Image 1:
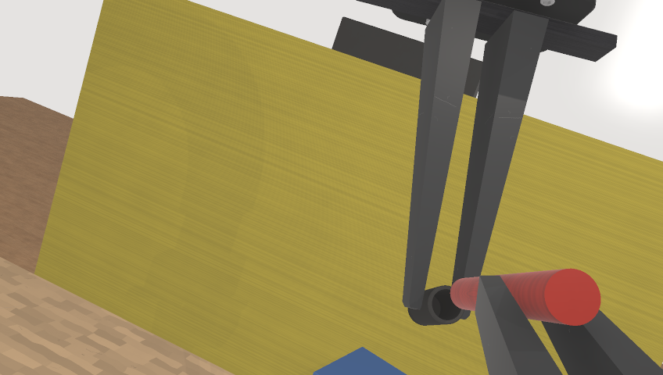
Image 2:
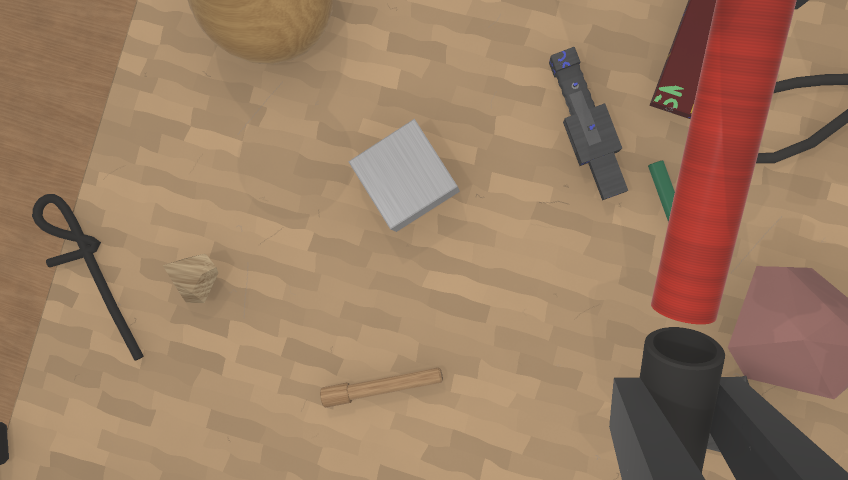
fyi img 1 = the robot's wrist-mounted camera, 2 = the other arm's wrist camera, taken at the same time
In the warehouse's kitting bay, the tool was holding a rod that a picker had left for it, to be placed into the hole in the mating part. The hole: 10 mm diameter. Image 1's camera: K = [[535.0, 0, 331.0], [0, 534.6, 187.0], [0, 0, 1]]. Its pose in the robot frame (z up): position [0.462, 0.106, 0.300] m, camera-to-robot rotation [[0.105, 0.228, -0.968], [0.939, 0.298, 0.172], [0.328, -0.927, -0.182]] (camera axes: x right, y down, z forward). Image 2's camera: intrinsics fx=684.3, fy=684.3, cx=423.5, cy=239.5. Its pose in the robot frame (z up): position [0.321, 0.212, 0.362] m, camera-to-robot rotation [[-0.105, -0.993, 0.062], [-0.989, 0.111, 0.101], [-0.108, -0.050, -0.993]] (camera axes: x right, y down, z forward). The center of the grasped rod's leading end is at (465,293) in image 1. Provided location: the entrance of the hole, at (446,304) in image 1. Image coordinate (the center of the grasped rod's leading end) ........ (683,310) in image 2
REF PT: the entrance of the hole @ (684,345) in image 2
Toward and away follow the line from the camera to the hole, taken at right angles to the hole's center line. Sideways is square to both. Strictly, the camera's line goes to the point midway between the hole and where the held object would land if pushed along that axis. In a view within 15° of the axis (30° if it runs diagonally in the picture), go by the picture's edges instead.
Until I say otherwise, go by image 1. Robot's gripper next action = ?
Tilt the rod's tail end 3° toward the top of the picture and 8° to the far side, pivoting on its tip. Shift the rod 2 mm toward the bottom of the picture and 4 mm to the near side. Then guide it straight in.
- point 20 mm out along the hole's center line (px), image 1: (469,300)
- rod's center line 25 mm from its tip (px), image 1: (488,294)
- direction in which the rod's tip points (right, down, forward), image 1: [0.00, 0.19, 0.98]
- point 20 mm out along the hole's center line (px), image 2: (703,235)
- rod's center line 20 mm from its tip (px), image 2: (712,185)
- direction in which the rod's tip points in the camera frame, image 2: [-0.09, 0.94, 0.32]
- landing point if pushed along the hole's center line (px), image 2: (675,358)
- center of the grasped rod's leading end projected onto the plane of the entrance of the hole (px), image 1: (456,295)
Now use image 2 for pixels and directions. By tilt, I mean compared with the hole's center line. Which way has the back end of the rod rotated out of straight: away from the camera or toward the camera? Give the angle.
Away from the camera, 8°
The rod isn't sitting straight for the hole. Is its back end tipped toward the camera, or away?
Away
